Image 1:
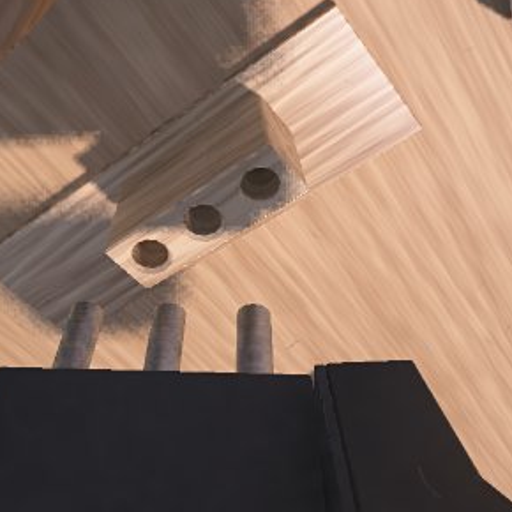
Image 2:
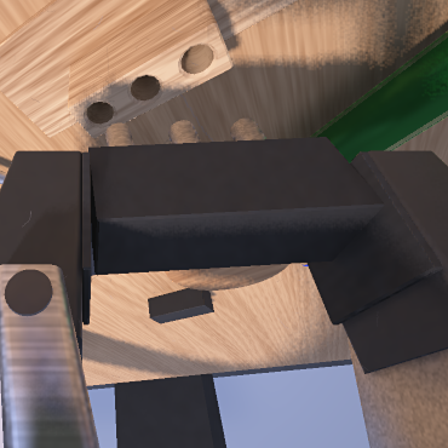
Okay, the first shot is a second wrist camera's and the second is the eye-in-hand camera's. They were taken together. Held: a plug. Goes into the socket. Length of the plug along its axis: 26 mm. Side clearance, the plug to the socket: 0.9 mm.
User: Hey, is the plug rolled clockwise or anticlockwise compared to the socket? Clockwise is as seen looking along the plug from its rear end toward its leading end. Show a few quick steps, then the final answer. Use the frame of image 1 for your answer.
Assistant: Across its leading end, its midline runs from [72, 311] to [269, 314]
Matched to the socket, that would run from [100, 344] to [249, 276]
So it's rolled about 35° clockwise
Answer: clockwise
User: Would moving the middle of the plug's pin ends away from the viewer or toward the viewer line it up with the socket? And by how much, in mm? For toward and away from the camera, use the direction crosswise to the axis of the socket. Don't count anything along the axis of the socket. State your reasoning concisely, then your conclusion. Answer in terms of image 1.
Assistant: Image 1: leading end at [169, 313], socket at [203, 223]
Image 2: leading end at [180, 130], socket at [145, 90]
Let g be the gap along the axis, d the offset away from image 1's camera, and s the offset to the right in image 1
s ≈ -4.4 mm
In image 1 it looks 12.4 mm out along the axis: 0.65 g + 0.76 d + 0.03 s = 12.4
In image 2 it looks 8.6 mm out along the axis: 0.59 g - 0.74 d - 0.31 s = 8.6
Solving: g = 15.9 mm, d = 2.9 mm
Answer: 2.9 mm toward
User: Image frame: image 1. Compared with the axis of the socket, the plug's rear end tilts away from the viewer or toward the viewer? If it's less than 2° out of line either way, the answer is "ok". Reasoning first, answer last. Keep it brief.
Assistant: If it were straight, the plug would be seen about 49° from end-on
It's seen about 56° from end-on
Its rear end leans 56 - 49 = 7° away from the viewer, so its leading end points toward the viewer
Answer: away
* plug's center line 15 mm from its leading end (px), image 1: [153, 427]
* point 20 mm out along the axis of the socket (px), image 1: [201, 323]
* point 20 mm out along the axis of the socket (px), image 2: [156, 155]
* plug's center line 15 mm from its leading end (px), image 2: [204, 185]
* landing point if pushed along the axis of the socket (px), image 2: [169, 80]
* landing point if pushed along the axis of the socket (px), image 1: [176, 235]
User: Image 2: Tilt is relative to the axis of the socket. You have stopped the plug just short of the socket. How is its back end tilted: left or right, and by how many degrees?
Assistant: Right, 6°
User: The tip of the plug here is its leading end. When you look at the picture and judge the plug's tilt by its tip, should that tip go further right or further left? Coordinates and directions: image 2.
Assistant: The tip should go further right.
